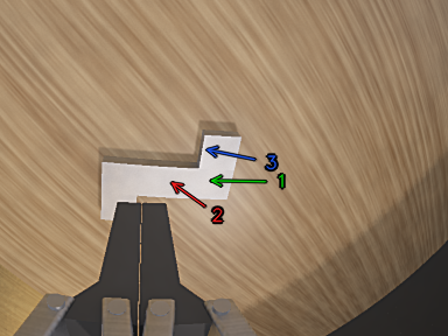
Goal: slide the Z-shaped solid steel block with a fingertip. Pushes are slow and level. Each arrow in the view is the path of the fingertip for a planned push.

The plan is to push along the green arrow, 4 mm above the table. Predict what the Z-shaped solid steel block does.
It slides along with almost no turn.
